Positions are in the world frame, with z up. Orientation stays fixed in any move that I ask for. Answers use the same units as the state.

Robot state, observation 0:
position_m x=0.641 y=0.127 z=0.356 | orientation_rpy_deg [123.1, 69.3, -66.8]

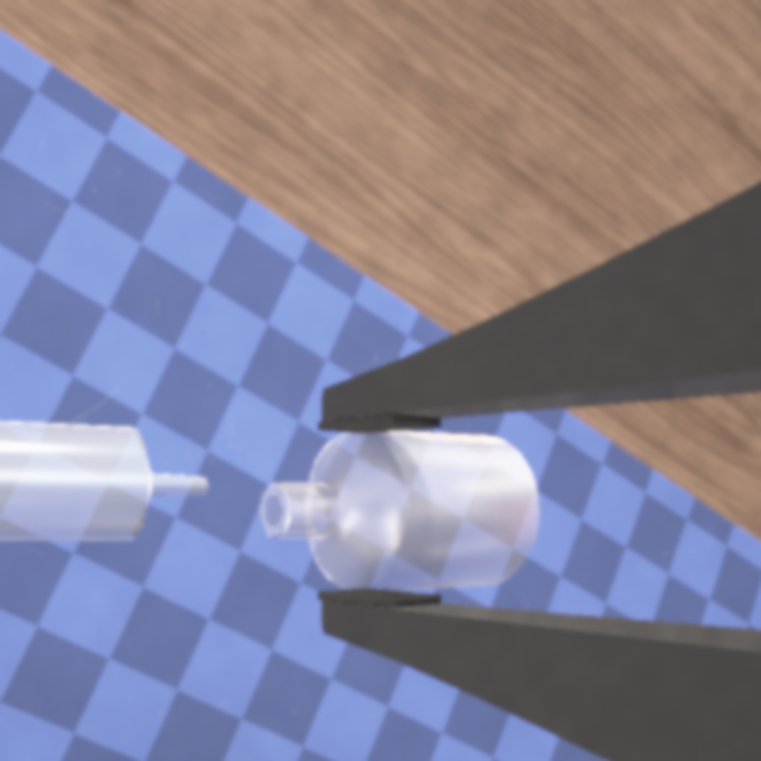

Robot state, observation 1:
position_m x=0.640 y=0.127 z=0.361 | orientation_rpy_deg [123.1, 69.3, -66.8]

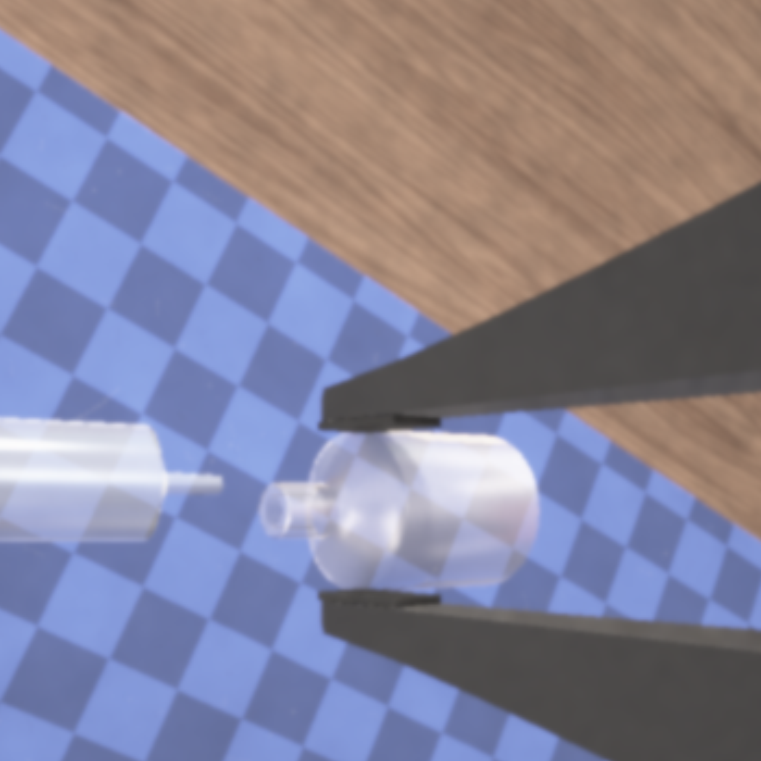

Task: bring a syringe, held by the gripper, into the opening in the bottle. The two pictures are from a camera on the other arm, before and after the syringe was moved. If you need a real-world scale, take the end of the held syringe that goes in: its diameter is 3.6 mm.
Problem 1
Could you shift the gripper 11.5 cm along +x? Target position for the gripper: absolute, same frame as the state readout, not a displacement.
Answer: x=0.755 y=0.127 z=0.361
